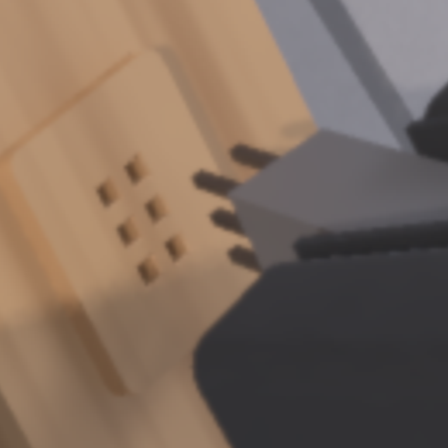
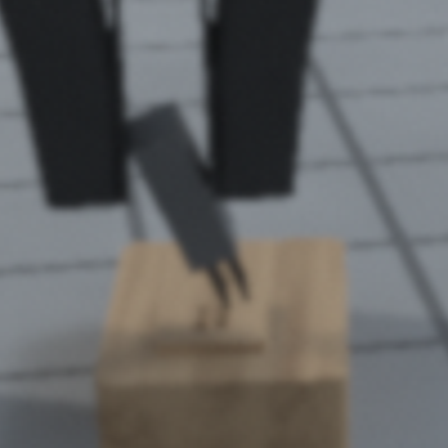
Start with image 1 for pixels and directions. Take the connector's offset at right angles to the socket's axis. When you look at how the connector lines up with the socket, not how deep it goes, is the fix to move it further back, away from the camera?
No
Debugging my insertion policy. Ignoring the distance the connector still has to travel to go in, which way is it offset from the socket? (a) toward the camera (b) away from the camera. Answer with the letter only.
b
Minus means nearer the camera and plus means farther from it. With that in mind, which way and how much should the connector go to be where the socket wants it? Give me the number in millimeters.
-3.4 mm
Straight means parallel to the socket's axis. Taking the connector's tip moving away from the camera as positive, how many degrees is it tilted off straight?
16°
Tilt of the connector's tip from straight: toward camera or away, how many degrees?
Away, 16°
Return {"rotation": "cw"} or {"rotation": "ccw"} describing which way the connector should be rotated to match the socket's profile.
{"rotation": "cw"}
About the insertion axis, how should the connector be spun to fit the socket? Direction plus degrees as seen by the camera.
CW 4°
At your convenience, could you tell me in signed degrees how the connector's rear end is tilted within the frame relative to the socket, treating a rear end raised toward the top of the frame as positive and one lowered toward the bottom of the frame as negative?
-17°
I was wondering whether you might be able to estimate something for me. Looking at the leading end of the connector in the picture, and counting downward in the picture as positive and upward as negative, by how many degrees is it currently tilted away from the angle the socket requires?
-17°
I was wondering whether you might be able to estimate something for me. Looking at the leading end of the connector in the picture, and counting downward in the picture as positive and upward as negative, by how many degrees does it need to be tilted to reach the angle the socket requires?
+17°
